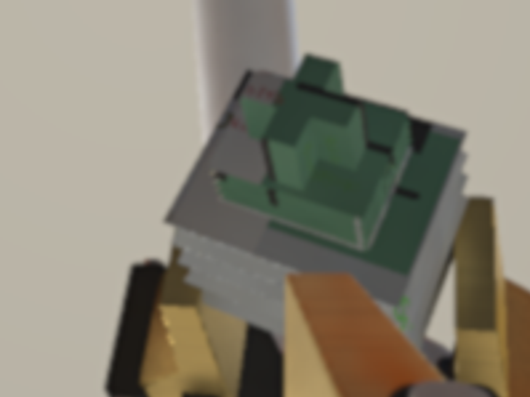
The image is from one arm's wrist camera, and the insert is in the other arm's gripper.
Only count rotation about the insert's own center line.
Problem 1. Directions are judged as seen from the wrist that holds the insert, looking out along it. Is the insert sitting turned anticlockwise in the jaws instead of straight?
Yes
